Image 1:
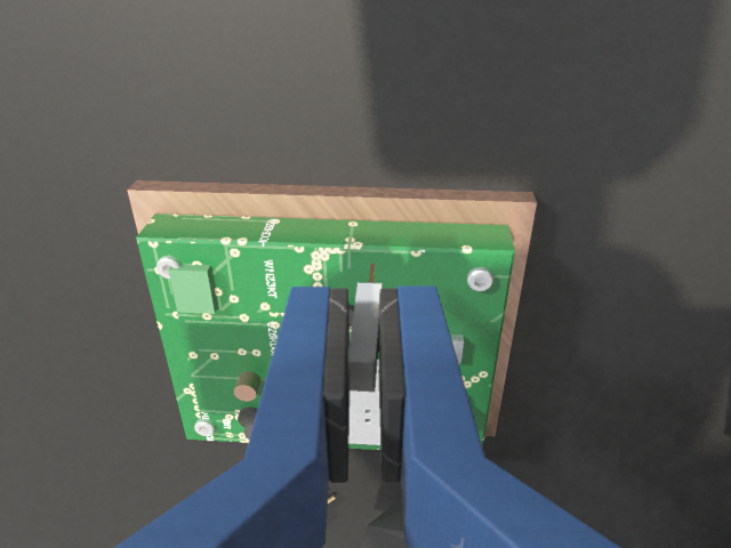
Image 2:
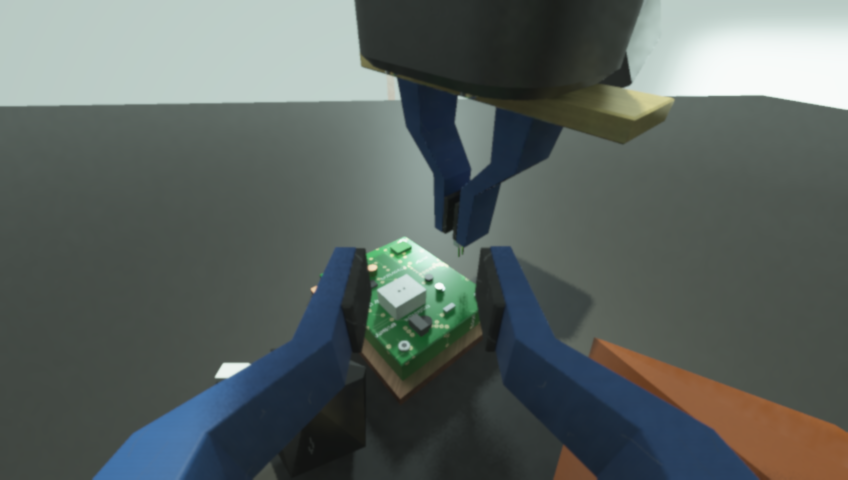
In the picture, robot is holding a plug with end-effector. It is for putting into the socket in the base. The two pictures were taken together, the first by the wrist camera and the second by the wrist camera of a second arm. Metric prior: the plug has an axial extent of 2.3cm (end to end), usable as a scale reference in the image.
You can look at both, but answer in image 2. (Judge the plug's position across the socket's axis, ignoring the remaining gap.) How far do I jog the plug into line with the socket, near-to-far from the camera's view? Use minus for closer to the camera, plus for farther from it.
-23.2 mm
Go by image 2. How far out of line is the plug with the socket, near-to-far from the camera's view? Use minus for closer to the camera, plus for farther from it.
+23.2 mm
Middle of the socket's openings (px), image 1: (368, 416)
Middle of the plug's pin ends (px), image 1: (372, 271)
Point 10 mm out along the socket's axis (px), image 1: (364, 458)
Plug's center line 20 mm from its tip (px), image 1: (363, 362)
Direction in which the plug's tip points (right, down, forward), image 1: [0.07, -0.60, 0.79]
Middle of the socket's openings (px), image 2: (401, 289)
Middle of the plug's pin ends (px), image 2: (460, 255)
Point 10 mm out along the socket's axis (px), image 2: (400, 271)
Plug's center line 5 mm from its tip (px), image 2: (460, 247)
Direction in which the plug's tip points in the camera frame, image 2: [0.05, 0.81, 0.58]
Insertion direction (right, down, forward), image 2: [0.00, 0.83, 0.55]
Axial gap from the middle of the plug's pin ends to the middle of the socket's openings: 1.8 mm
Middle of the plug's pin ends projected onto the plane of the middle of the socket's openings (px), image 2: (460, 258)
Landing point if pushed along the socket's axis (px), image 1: (373, 265)
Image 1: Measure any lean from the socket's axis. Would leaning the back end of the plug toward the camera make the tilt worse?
No
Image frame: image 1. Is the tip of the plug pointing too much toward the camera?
Yes
